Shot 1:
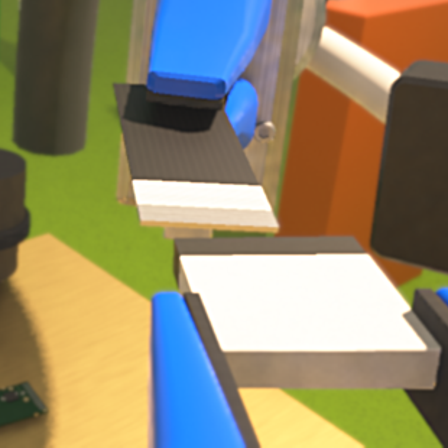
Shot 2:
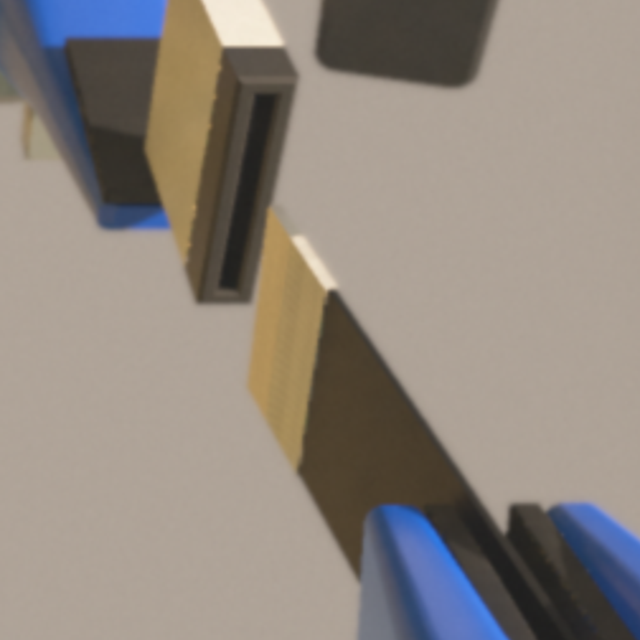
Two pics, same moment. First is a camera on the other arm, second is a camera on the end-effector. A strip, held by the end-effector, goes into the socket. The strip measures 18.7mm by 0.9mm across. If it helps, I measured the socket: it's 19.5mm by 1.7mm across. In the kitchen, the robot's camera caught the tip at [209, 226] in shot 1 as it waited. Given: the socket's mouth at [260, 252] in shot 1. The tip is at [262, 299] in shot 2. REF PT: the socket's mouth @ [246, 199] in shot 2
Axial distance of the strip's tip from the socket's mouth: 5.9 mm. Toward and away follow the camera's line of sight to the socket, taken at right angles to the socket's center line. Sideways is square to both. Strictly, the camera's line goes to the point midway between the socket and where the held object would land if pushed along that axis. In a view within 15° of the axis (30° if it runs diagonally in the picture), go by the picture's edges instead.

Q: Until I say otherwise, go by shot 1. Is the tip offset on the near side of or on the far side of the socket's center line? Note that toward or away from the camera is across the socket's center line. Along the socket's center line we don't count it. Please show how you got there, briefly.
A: Shot 1: tip at [209, 226], socket at [260, 252]
Shot 2: tip at [262, 299], socket at [246, 199]
Let g be the gap along the axis, d the offset away from shot 1's camera, and s the offset to the right in shot 1
s ≈ -4.5 mm
In shot 1 it looks 5.9 mm out along the axis: 0.54 g - 0.84 d - 0.03 s = 5.9
In shot 2 it looks -1.7 mm across the axis (right is positive): -0.61 d + 0.79 s = -1.7
Solving: g = 5.9 mm, d = -3.0 mm
Final answer: near side
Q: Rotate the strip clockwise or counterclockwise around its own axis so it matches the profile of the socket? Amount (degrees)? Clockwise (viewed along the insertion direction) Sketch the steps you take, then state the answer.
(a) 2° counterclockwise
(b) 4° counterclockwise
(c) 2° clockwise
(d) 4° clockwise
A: Across its tip, its midline runs from [140, 222] to [278, 229]
Matched to the socket, that would run from [140, 226] to [279, 225]
So it's rolled about 4° counterclockwise
Final answer: d
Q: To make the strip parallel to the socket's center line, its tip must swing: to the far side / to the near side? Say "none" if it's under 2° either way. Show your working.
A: Tip at [209, 226]
30 mm back along its center line: [175, 121]
If it were straight, that would be at [172, 144]
The difference has a component of 20.6 px to the near side
At about 5.46 px/mm, that's 20.6 / 5.46 = 3.8 mm
Its back end leans asin(3.8 / 30) = 7° that way, so its tip points to the far side
Final answer: near side
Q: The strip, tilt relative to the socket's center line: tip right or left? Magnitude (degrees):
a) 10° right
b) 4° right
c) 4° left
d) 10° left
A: c
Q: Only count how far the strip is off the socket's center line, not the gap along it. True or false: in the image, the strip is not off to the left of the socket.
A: False
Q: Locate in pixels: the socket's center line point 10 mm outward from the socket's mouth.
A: [241, 217]
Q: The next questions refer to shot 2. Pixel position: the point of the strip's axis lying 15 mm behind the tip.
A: [346, 435]
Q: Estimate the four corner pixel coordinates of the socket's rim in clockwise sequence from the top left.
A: [255, 96], [277, 96], [237, 293], [217, 293]
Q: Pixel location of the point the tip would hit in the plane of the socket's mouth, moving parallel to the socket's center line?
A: [244, 252]
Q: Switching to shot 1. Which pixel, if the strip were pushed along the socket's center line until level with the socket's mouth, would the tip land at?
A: [218, 247]
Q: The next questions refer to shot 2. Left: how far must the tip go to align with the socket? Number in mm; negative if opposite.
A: -1.6
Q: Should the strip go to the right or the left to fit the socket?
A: It should go to the right.
